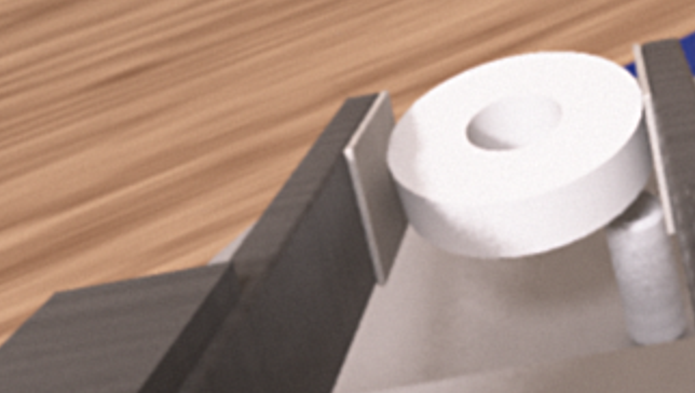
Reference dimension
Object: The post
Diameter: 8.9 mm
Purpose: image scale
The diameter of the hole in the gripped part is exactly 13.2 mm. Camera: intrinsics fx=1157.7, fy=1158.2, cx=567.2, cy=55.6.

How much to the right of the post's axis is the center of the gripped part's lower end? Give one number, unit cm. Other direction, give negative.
-1.3
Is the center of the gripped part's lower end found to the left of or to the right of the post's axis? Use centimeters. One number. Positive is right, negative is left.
-1.3
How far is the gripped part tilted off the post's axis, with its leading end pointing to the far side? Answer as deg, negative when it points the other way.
0
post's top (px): [632, 205]
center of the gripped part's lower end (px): [528, 174]
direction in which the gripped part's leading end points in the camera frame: [0.21, 0.85, 0.49]
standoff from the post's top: 0.9 cm
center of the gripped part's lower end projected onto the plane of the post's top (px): [541, 226]
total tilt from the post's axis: 1°
